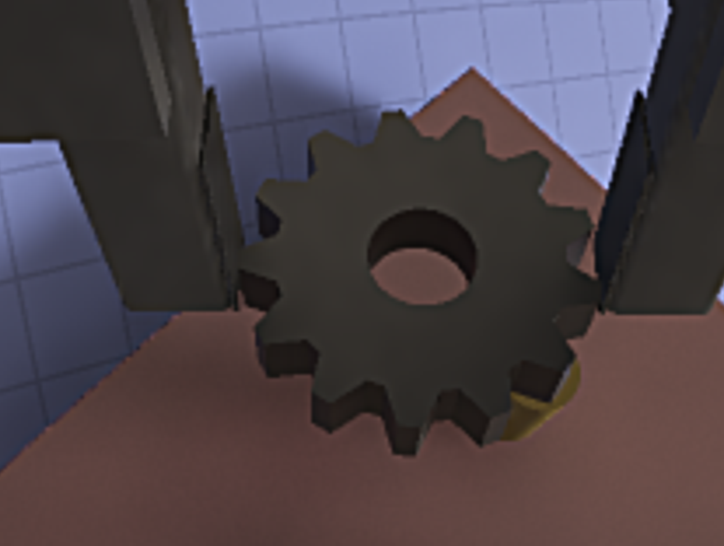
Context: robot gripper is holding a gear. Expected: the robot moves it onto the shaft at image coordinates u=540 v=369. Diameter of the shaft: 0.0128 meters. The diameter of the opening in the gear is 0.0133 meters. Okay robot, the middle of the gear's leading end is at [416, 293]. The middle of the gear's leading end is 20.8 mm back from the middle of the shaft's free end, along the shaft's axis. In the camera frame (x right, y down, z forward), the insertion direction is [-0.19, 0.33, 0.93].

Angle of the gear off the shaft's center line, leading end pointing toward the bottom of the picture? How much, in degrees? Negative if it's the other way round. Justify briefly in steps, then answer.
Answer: Leading end at [416, 293]
10 mm back along its center line: [422, 254]
If it were straight, that would be at [436, 261]
The difference has a component of 6.8 px toward the top of the picture
At about 7.62 px/mm, that's 6.8 / 7.62 = 0.9 mm
Its rear end leans asin(0.9 / 10) = 5° that way, so its leading end points toward the bottom of the picture
Final answer: +5
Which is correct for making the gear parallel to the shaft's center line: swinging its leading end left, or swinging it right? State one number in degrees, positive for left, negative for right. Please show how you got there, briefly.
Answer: Leading end at [416, 293]
10 mm back along its center line: [422, 254]
If it were straight, that would be at [436, 261]
The difference has a component of 13.0 px left
At about 8.17 px/mm, that's 13.0 / 8.17 = 1.6 mm
Its rear end leans asin(1.6 / 10) = 9° that way, so its leading end points right
Final answer: +9
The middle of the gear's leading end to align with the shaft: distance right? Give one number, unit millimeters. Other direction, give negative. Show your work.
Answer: Leading end at [416, 293], shaft at [540, 369]
Gap along the axis ≈ 20.8 mm
Pushed straight on, it lands at [383, 348]
Its miss has a component of 157.4 px left
Scale that way ≈ 6.62 px/mm
Offset = 157.4 / 6.62 = 23.8 mm
Final answer: +23.8
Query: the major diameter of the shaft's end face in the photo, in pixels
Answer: 86
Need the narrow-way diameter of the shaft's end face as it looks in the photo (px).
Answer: 76
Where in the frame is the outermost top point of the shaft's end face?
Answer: [538, 329]
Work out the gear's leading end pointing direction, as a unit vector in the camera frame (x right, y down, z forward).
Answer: [-0.03, 0.41, 0.91]
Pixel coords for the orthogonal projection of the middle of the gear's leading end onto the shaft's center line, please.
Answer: [592, 318]
